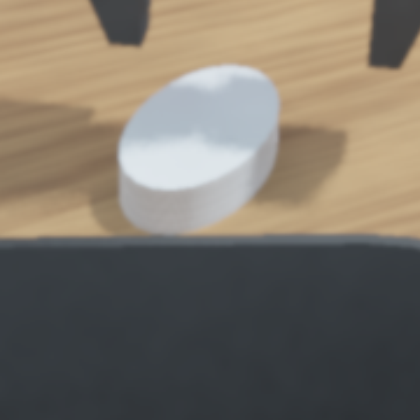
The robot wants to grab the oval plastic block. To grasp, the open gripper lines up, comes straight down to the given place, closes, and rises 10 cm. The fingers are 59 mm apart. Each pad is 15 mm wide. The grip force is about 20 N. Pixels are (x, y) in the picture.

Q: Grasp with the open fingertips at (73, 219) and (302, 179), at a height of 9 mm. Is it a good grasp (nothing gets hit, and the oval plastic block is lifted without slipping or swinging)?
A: No
